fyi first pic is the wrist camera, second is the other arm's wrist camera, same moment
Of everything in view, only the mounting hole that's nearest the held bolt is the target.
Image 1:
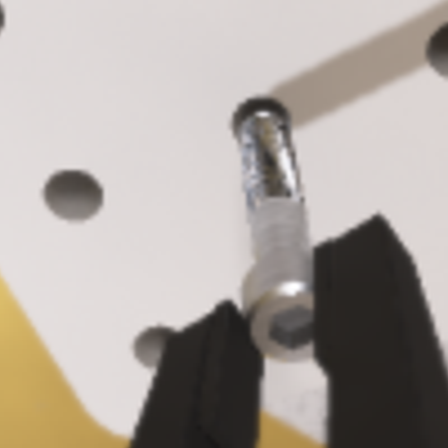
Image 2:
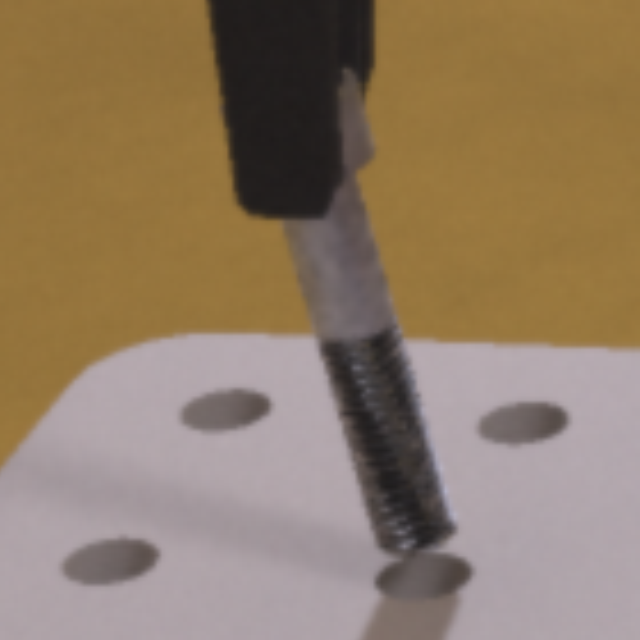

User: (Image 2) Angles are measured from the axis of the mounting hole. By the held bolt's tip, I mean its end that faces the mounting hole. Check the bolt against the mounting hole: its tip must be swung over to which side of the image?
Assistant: Left
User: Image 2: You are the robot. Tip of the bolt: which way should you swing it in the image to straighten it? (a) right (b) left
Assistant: b
